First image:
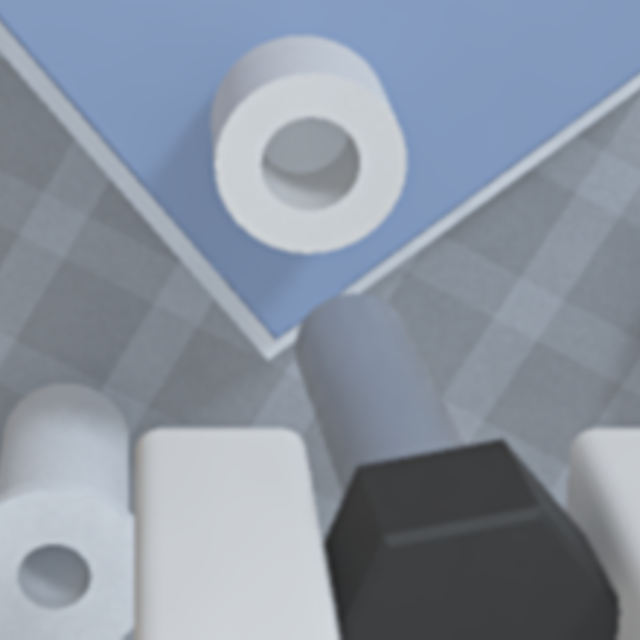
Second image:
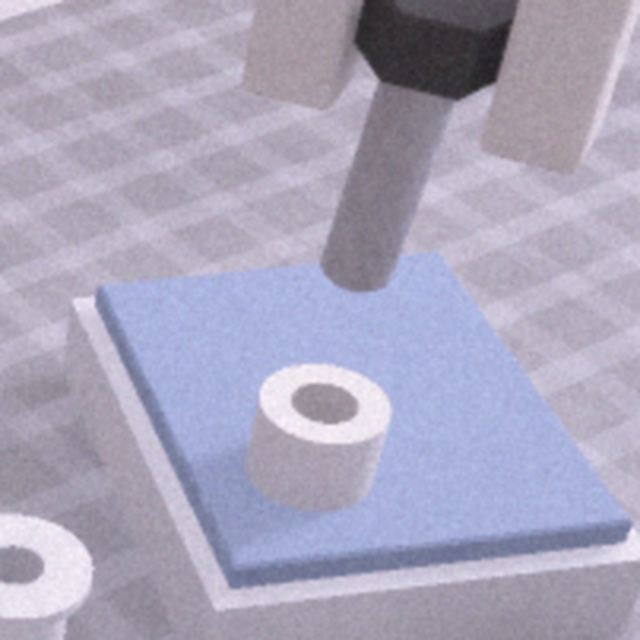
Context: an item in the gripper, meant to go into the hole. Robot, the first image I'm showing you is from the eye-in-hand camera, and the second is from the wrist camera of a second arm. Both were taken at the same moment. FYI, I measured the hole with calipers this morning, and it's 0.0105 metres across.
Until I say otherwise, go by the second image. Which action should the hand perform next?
Swing the item's back end 5° left, pivoting on its tip. Shift the item 6 mm to the far side. Then push it straight in.
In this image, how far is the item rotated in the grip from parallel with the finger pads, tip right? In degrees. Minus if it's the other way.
-5
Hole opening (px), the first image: (310, 164)
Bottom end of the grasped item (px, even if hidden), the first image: (348, 339)
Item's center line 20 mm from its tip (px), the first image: (398, 456)
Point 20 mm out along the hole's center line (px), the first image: (331, 241)
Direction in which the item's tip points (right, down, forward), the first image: [-0.08, -0.23, 0.97]
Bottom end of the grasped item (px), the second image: (353, 276)
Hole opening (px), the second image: (324, 403)
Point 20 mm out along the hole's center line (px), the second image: (351, 294)
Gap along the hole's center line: 27 mm
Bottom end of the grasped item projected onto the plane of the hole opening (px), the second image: (317, 427)
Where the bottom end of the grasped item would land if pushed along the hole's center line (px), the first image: (318, 221)
